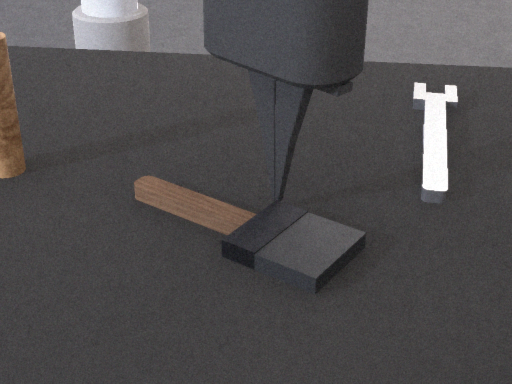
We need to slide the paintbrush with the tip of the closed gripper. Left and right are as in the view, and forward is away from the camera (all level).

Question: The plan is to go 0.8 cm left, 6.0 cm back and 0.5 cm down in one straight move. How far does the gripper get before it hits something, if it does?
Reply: About 0.7 cm
